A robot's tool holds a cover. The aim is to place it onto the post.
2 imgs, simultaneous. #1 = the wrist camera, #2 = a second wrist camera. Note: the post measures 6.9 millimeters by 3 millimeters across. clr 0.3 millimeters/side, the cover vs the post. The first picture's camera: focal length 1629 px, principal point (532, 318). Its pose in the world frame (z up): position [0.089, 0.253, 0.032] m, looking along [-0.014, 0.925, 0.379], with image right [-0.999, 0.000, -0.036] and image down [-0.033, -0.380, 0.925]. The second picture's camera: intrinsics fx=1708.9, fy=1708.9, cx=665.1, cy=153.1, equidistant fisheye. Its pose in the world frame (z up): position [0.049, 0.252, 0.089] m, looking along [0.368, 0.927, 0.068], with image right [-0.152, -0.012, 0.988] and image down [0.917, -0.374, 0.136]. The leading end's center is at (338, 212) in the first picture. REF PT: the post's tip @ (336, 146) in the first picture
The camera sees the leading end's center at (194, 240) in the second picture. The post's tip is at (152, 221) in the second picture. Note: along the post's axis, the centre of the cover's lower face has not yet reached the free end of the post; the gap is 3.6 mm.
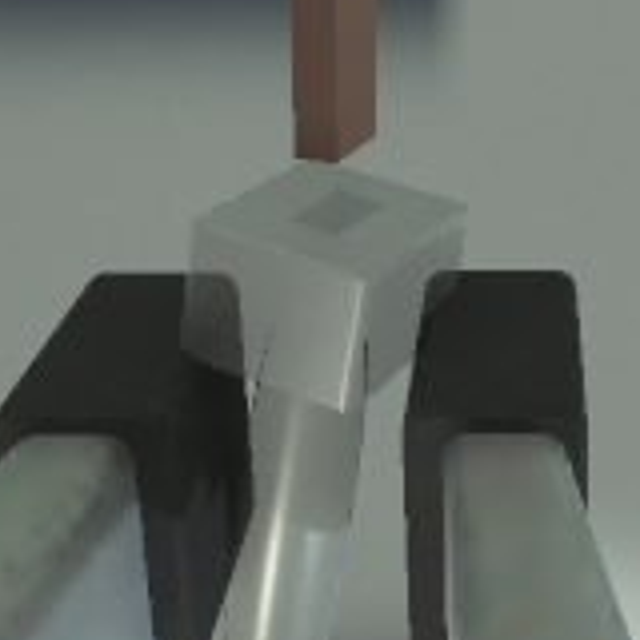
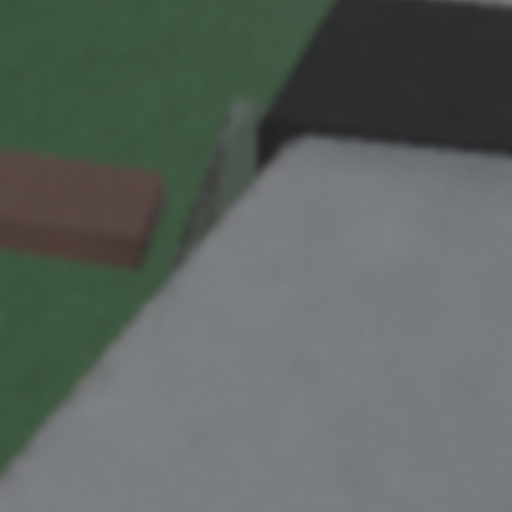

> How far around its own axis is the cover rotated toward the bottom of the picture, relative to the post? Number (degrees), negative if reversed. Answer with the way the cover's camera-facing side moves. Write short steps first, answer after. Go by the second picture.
Across its leading end, its midline runs from (162, 330) to (224, 158)
Matched to the post, that would run from (162, 325) to (223, 163)
So it's rolled about 3° toward the bottom of the picture
=> +3
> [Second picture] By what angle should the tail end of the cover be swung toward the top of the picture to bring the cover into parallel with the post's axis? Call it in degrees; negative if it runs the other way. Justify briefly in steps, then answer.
Leading end at (194, 240)
10 mm back along its center line: (338, 279)
If it were straight, that would be at (340, 261)
The difference has a component of 17.8 px toward the bottom of the picture
At about 15.04 px/mm, that's 17.8 / 15.04 = 1.2 mm
Its tail end leans asin(1.2 / 10) = 7° that way, so its leading end points toward the top of the picture
=> +7
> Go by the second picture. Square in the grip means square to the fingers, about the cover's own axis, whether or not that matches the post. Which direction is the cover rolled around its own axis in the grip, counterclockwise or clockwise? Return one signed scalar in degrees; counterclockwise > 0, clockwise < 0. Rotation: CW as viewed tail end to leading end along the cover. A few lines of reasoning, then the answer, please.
Across its leading end, its midline runs from (162, 330) to (224, 158)
Square in the fingers, that would run from (168, 296) to (217, 191)
So it's rolled about 20° counterclockwise
=> +20
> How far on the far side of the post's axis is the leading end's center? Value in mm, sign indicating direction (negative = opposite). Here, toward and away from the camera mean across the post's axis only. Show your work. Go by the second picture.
The second picture: leading end at (194, 240), post at (152, 221)
The first picture: leading end at (338, 212), post at (336, 146)
Let g be the gap along the axis, d the offset away from the second picture's camera, and s the offset downward in the second picture
s ≈ 0.8 mm
In the second picture it looks 3.0 mm out along the axis: 0.97 g + 0.22 d = 3.0
In the first picture it looks 4.2 mm out along the axis: 0.96 g - 0.27 d + 0.1 s = 4.2
Solving: g = 3.6 mm, d = -2.4 mm
=> -2.4
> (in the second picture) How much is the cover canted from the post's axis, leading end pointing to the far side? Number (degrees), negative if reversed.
-6
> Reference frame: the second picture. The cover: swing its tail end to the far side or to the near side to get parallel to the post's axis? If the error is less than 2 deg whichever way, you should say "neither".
near side
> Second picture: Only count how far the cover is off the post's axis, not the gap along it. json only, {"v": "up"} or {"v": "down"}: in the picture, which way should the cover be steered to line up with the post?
{"v": "up"}
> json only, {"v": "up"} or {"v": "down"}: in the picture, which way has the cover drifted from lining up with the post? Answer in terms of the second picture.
{"v": "down"}
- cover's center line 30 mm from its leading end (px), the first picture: (281, 591)
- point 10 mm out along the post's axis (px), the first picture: (337, 288)
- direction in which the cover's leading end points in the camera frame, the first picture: [0.18, -0.90, -0.41]
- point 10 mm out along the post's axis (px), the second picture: (293, 242)
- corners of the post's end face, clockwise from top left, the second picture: (164, 173), (165, 205), (140, 271), (138, 238)
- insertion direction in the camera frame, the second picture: [-0.99, -0.14, -0.07]
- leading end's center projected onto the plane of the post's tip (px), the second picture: (142, 232)
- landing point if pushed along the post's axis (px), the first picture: (337, 158)
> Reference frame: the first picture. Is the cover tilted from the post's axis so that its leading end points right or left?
right
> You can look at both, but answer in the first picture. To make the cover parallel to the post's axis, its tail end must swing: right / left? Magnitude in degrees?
right, 8 deg
